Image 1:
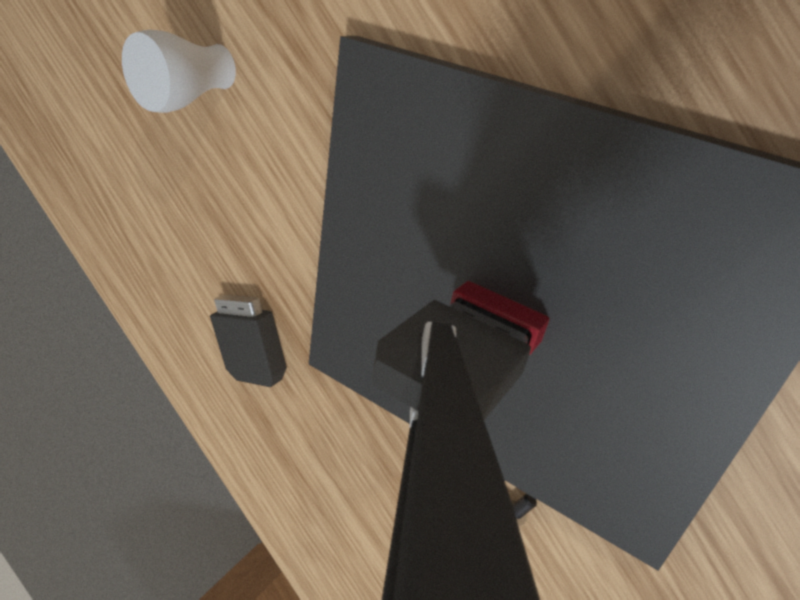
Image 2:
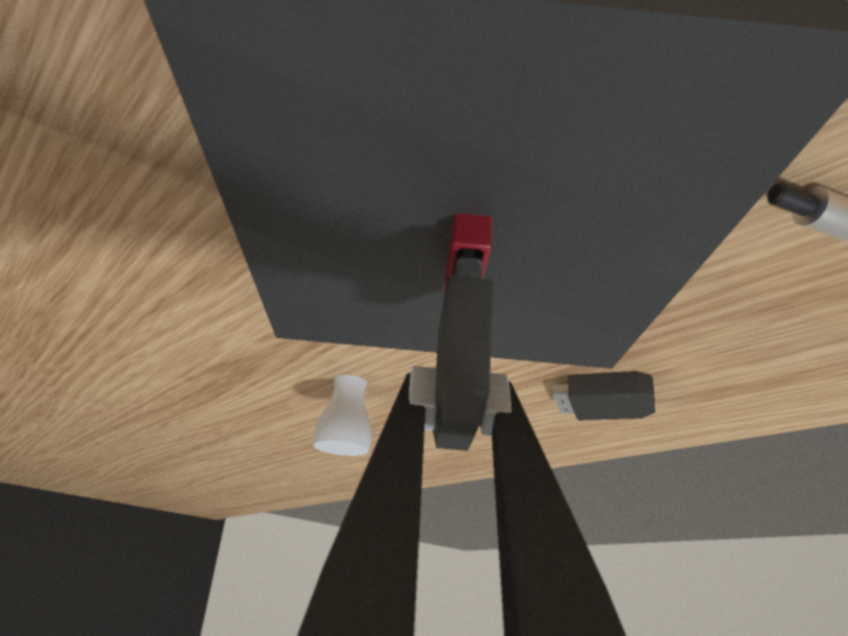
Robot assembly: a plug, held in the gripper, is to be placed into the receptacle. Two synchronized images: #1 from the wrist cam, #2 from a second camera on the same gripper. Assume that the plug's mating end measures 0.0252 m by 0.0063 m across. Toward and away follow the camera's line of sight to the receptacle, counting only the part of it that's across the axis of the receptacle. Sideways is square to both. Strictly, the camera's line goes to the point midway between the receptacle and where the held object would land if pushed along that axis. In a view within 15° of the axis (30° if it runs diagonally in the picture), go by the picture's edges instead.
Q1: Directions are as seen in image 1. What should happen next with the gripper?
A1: It's lined up and straight, so slide it straight in.
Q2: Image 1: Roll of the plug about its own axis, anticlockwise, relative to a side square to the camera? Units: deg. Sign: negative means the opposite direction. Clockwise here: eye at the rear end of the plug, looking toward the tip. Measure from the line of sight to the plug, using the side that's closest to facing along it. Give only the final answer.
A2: +25.2
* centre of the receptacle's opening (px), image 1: [490, 322]
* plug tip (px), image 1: [487, 326]
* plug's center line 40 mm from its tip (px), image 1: [415, 393]
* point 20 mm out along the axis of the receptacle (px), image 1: [459, 352]
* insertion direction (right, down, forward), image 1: [0.54, -0.37, 0.75]
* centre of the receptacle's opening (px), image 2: [465, 275]
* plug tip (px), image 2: [464, 283]
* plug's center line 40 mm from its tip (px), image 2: [456, 433]
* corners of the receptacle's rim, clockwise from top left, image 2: [457, 246], [485, 249], [472, 299], [448, 297]
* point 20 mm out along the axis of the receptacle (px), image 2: [461, 344]
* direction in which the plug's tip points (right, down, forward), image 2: [0.07, -0.89, 0.45]
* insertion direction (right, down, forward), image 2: [0.07, -0.89, 0.45]
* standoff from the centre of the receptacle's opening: 3 mm
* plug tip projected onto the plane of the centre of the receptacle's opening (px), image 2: [465, 275]
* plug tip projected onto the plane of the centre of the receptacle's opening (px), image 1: [491, 322]
